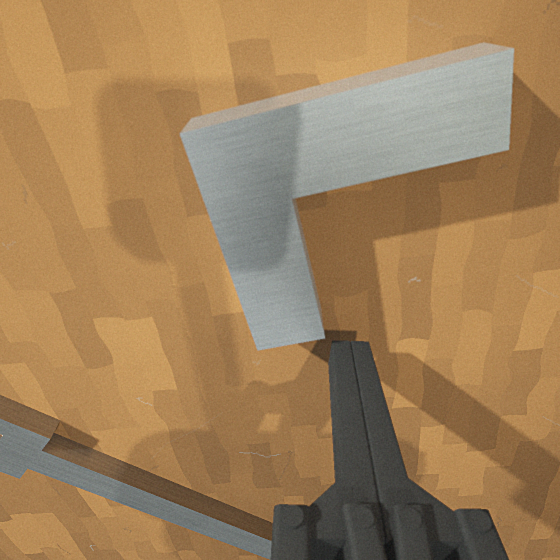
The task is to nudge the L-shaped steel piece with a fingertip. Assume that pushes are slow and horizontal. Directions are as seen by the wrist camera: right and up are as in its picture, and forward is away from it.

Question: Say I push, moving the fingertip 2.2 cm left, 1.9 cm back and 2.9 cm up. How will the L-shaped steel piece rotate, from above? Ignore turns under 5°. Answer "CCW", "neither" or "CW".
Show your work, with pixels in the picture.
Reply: The push goes from (348, 353) to (281, 262).
In the picture, it goes mostly up.
The center of mass is at (312, 191). Projected to the push's height, it's at (312, 196).
The push's line passes left of the center of mass.
Pushing up, left of the center of mass, turns it clockwise.
Answer: CW

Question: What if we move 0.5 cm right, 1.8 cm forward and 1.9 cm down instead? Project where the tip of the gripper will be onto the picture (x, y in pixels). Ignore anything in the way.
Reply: (354, 397)

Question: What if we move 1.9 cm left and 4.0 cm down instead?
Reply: (291, 475)

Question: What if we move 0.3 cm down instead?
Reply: (348, 363)
